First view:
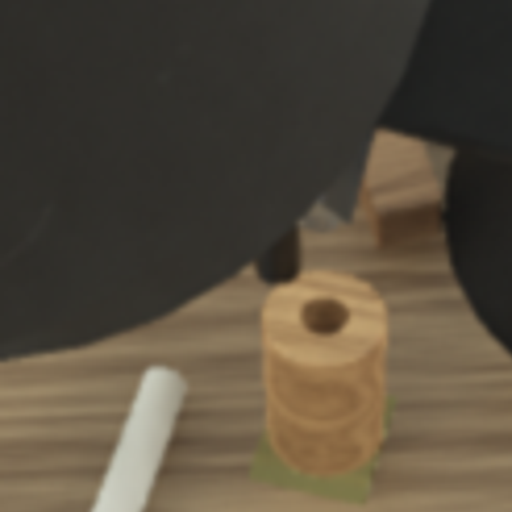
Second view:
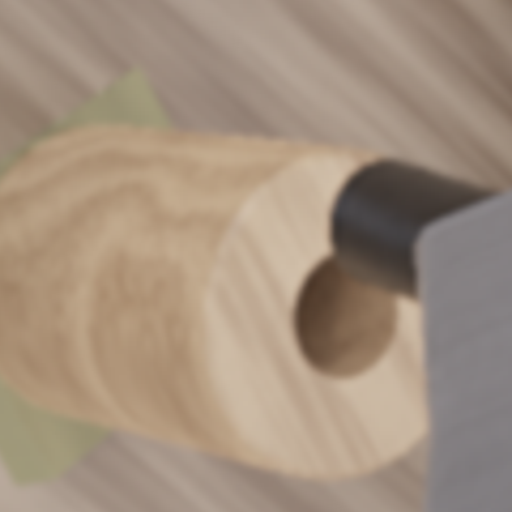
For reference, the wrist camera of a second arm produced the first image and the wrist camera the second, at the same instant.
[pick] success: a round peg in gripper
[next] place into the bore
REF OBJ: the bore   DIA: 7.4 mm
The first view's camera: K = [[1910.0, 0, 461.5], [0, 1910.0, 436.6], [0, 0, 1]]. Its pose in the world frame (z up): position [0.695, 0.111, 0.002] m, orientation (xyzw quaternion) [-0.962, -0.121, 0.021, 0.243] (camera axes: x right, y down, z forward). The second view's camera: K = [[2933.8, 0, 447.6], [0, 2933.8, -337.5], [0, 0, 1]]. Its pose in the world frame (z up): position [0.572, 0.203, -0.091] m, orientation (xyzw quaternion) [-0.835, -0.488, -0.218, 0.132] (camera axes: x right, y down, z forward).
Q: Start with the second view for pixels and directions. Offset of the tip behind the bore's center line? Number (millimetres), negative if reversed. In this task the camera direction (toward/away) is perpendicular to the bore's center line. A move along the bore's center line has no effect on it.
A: -4.6

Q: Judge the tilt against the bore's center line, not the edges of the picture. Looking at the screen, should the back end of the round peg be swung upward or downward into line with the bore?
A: upward

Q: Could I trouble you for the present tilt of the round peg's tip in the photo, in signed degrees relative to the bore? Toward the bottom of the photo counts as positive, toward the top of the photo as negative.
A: -7°

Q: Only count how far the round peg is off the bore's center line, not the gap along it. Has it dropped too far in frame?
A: No

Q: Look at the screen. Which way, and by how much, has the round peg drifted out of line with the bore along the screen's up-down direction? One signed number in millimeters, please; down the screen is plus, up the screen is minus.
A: -5.4 mm
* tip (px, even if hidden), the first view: (278, 269)
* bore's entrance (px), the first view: (324, 315)
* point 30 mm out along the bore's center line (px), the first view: (323, 175)
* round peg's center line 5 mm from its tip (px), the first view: (277, 250)
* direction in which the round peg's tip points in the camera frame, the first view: [-0.05, 0.47, 0.88]
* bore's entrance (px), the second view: (346, 313)
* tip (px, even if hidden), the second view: (375, 218)
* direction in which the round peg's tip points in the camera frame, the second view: [-0.51, -0.02, 0.86]
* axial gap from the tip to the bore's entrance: 7.9 mm
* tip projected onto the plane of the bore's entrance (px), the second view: (295, 207)
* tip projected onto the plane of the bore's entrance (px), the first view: (279, 304)
